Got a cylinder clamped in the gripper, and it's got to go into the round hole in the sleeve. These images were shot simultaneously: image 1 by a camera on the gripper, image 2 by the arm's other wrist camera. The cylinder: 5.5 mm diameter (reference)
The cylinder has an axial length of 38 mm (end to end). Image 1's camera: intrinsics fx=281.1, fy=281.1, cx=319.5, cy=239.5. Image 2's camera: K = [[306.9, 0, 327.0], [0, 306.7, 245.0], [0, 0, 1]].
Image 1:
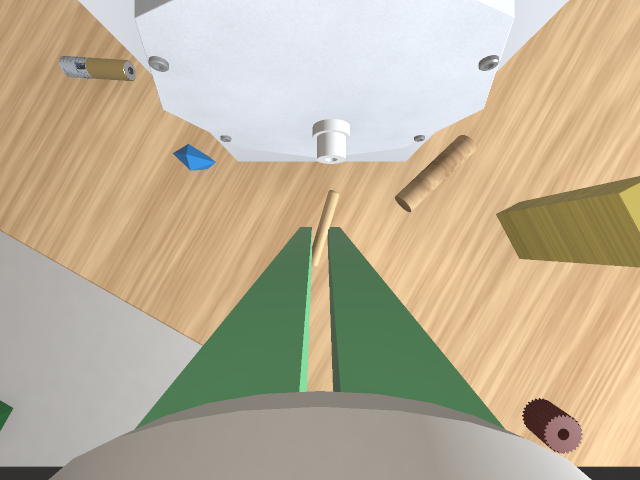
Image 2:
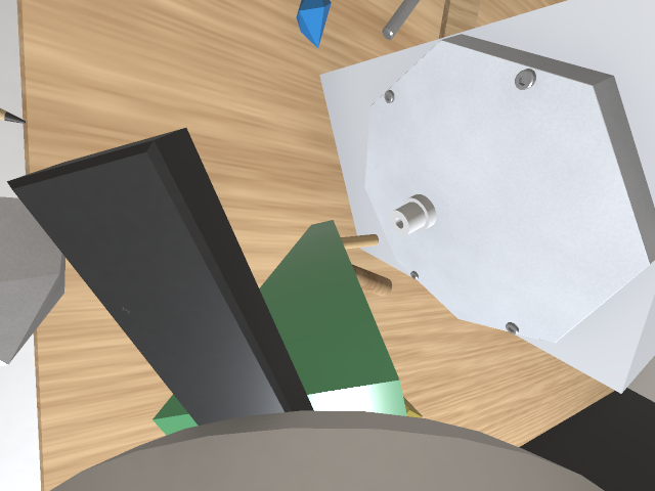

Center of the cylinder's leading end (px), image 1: (334, 190)
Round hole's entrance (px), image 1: (331, 159)
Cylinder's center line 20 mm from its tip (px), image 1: (322, 230)
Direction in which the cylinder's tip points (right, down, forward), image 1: [0.28, -0.94, -0.18]
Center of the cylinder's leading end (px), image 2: (376, 239)
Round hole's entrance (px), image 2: (399, 223)
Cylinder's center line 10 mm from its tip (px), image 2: (357, 241)
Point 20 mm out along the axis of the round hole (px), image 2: (366, 240)
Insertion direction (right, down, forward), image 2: [0.84, -0.43, 0.34]
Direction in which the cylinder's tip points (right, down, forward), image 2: [0.95, -0.10, 0.29]
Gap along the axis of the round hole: 15 mm
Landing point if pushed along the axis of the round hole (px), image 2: (400, 226)
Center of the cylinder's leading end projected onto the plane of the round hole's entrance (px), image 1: (334, 159)
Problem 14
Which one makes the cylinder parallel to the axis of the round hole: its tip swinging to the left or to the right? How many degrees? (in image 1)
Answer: 17° left
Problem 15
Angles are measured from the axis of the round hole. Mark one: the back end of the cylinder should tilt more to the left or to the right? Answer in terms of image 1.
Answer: right
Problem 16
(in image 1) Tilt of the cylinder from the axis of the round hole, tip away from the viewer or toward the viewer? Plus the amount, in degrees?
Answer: 11° toward
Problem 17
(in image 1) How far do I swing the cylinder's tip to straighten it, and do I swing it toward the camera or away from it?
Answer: 11°, away from the camera
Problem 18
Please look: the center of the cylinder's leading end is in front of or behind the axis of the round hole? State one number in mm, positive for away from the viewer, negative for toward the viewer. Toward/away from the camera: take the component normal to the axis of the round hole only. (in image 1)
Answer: -1
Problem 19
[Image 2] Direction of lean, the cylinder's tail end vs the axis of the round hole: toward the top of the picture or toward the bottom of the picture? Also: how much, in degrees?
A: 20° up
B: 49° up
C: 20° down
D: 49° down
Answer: A
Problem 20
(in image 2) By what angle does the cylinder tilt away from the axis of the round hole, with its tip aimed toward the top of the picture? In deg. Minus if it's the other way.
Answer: -20
